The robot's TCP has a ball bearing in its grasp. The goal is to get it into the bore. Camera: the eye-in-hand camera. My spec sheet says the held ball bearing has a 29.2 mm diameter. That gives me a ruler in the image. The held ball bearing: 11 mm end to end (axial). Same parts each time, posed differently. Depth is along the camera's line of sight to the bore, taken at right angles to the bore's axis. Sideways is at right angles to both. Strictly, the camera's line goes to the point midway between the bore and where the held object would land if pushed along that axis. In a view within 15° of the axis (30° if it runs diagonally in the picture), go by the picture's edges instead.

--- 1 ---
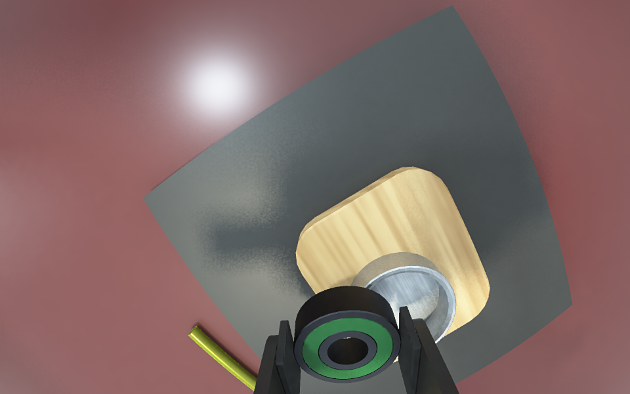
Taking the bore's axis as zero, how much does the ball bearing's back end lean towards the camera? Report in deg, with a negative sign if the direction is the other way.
-9
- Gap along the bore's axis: 2.8 mm

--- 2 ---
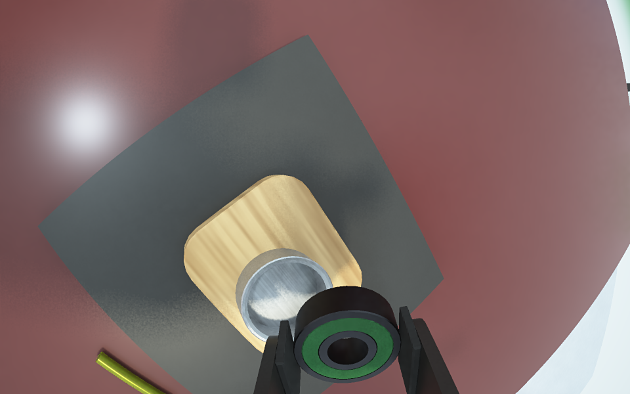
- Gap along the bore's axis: 23.5 mm

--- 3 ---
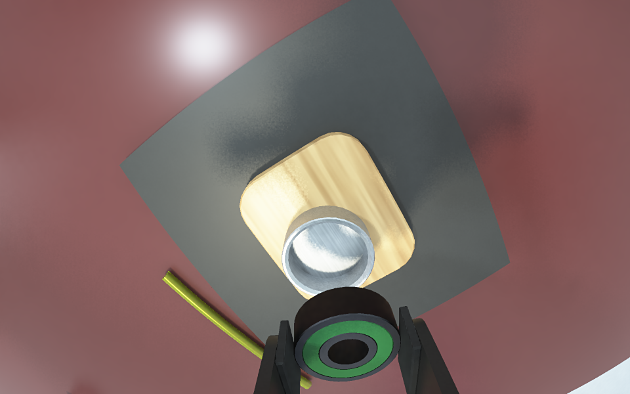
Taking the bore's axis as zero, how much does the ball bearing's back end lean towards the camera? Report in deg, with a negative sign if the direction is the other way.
-4
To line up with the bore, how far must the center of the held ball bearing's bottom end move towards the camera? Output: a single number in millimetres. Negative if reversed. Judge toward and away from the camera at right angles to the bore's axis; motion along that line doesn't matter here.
4.7
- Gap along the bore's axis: 29.7 mm

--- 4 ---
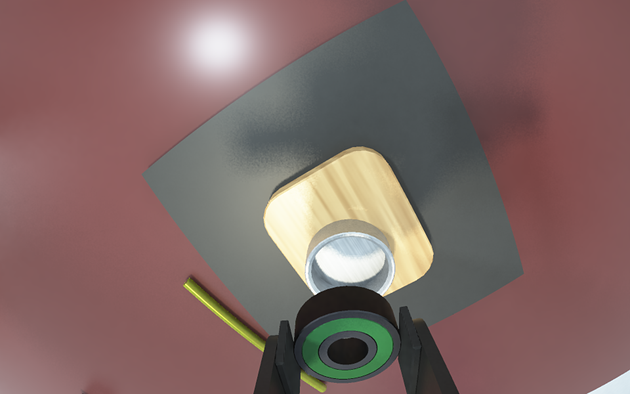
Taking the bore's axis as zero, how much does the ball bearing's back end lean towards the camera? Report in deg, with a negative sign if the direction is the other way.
0
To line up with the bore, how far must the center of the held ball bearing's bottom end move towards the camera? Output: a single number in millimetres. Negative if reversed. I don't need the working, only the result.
-1.5
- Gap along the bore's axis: 30.1 mm

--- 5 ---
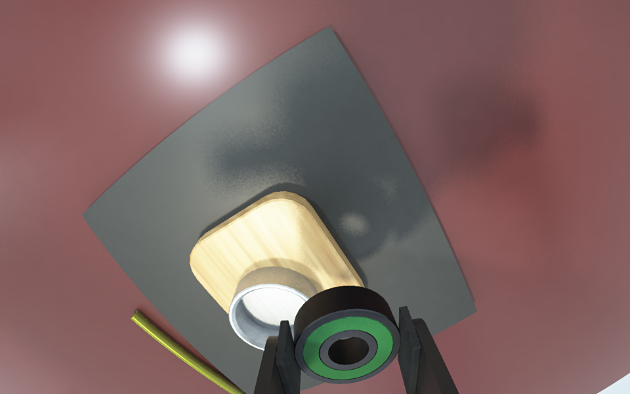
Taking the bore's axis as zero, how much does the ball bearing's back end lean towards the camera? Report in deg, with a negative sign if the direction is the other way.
1
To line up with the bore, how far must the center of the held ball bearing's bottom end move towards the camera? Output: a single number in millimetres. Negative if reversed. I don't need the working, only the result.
-16.2
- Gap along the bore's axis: 18.5 mm

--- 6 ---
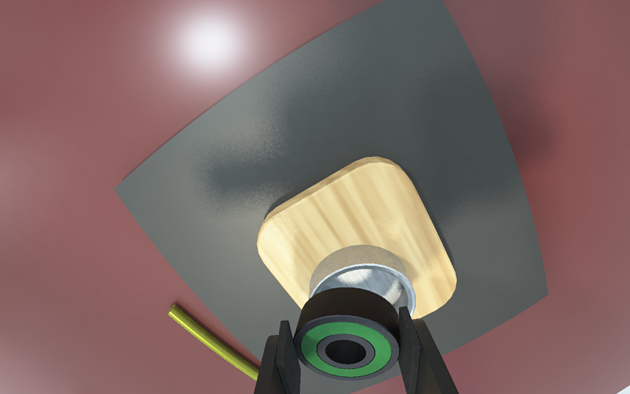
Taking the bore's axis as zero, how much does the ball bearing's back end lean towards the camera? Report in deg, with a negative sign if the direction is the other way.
-4
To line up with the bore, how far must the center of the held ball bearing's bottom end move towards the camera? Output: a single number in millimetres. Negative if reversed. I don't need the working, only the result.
-1.2
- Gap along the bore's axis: 7.0 mm

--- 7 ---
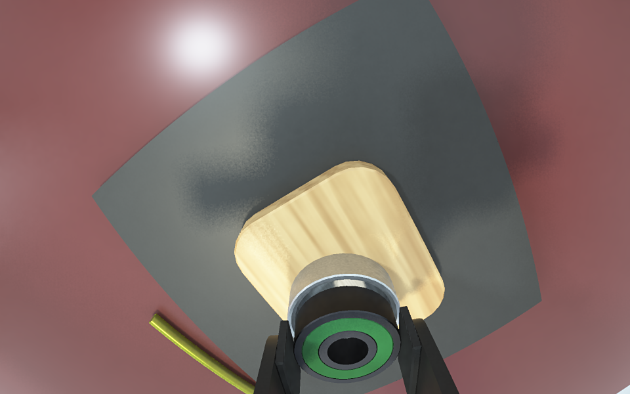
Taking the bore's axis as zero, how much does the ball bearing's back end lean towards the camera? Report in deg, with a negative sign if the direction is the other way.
0
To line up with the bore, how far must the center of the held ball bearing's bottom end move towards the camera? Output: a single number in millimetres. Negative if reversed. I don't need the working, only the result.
0.0
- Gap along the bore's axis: 1.7 mm

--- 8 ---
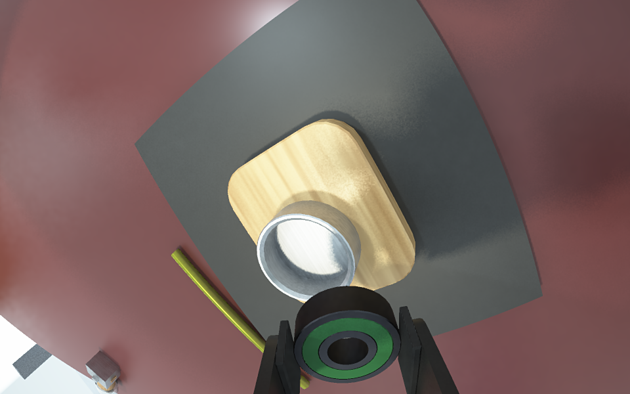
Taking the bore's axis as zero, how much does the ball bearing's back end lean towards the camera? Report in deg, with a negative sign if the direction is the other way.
7
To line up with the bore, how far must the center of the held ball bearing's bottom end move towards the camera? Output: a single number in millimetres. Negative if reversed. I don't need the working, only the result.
3.7
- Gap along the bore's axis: 15.5 mm
